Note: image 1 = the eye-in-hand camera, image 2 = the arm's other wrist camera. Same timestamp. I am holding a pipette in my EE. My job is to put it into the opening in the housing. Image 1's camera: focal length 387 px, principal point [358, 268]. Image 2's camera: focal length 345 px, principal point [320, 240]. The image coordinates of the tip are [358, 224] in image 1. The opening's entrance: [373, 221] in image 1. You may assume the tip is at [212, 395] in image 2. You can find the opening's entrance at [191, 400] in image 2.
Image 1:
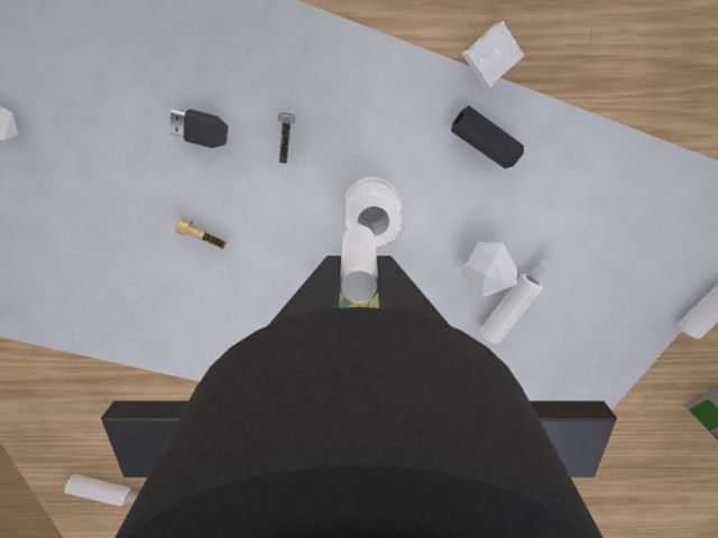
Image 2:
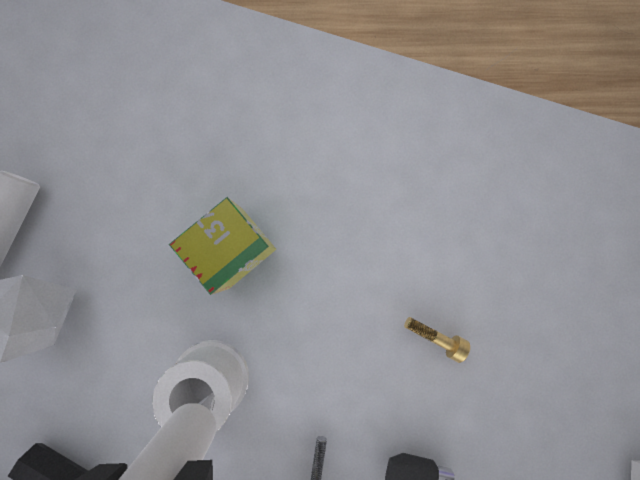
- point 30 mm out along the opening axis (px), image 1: [375, 243]
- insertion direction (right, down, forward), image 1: [0.00, -0.47, 0.88]
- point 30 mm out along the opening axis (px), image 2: [158, 439]
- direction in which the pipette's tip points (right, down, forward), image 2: [-0.03, 0.02, 1.00]
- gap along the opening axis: 0.2 mm
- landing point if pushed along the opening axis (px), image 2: [212, 395]
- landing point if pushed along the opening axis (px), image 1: [358, 224]

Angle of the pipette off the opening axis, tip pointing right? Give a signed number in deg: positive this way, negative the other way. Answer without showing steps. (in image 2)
-0.3

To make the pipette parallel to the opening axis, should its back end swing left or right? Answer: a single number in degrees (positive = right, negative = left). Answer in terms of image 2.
-0.3

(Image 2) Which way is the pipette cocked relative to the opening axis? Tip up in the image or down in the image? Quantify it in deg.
2.7° up

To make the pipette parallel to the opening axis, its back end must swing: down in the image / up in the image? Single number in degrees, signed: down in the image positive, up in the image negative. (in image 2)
-2.7

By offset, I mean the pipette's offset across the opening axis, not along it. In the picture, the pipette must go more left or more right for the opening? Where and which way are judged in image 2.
More left

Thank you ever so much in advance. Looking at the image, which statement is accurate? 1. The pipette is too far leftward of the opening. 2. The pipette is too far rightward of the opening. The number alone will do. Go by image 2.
2

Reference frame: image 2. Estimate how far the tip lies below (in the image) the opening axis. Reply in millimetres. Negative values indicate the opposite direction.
-1.9

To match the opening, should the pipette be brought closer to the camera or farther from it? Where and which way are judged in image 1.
Closer
